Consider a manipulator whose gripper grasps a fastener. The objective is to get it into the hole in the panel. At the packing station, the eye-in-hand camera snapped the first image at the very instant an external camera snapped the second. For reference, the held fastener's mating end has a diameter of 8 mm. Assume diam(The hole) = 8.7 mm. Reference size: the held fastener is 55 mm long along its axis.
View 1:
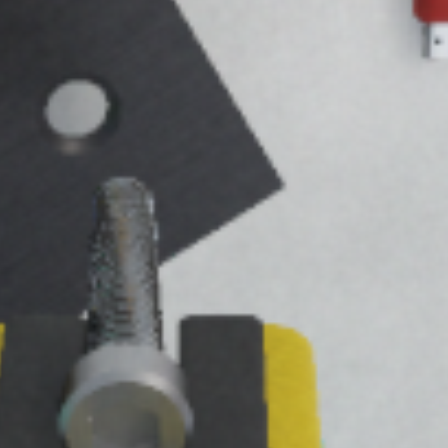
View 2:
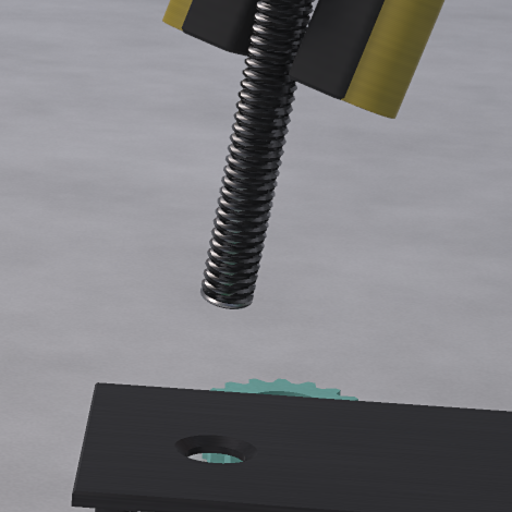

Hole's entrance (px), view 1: (78, 113)
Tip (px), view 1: (123, 204)
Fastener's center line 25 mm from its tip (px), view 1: (124, 290)
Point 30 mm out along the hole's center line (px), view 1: (120, 211)
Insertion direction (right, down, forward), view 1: [-0.24, -0.45, 0.86]
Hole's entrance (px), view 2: (216, 448)
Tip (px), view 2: (225, 298)
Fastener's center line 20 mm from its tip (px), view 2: (251, 172)
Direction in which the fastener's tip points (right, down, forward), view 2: [-0.14, 0.91, 0.40]
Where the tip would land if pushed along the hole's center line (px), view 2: (216, 440)
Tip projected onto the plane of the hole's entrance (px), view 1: (92, 135)
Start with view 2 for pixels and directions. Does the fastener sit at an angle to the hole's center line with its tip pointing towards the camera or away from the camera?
Away
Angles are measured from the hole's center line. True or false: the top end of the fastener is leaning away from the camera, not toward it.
False
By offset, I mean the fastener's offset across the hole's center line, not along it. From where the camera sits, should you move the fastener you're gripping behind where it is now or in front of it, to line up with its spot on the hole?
In front
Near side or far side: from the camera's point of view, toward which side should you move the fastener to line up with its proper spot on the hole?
Near side
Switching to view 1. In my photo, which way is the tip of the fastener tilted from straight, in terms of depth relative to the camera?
Away from the camera
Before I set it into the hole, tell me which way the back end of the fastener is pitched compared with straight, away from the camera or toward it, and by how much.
Toward the camera by 8.6°
